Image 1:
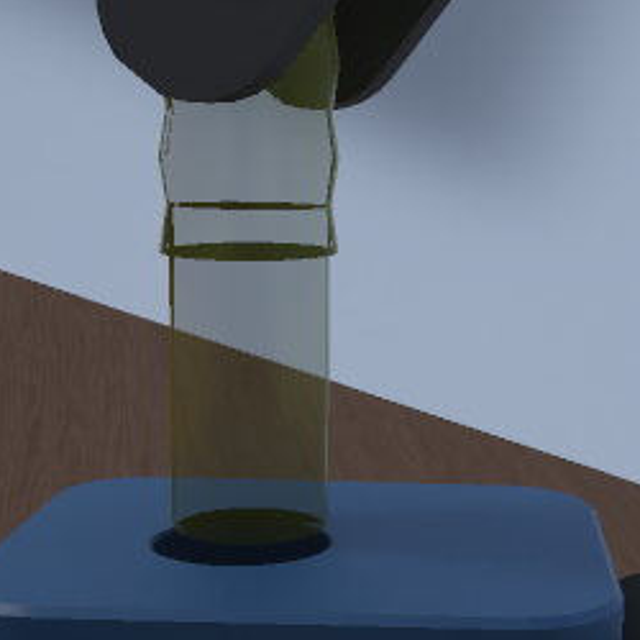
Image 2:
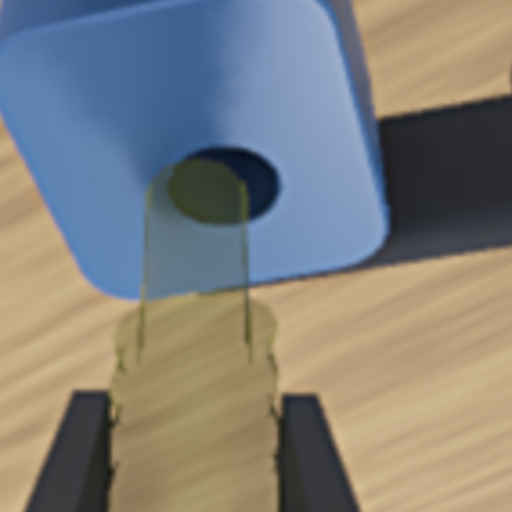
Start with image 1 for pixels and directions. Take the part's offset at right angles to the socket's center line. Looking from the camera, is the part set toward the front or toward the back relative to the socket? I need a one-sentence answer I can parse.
It is set toward the back.
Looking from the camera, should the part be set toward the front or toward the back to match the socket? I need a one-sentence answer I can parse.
It should be set toward the front.
